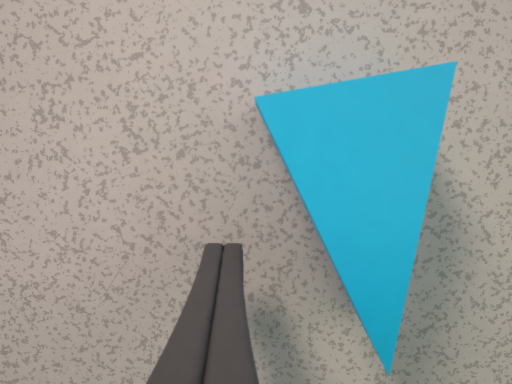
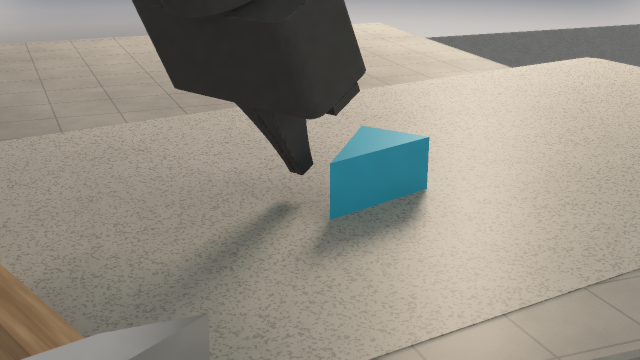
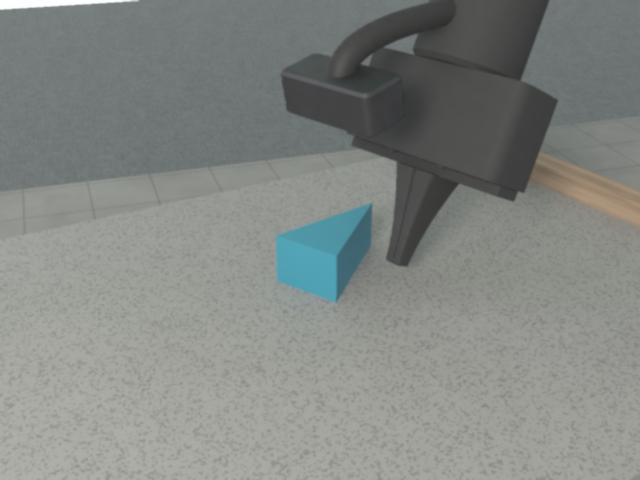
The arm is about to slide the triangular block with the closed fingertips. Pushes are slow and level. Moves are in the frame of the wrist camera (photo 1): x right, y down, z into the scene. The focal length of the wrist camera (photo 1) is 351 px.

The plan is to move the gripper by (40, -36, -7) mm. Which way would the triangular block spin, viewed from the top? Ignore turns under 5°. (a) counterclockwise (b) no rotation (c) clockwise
c

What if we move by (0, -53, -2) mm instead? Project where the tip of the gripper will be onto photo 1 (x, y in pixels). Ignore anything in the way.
(224, 58)

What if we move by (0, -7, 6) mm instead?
(226, 227)

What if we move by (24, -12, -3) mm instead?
(313, 212)
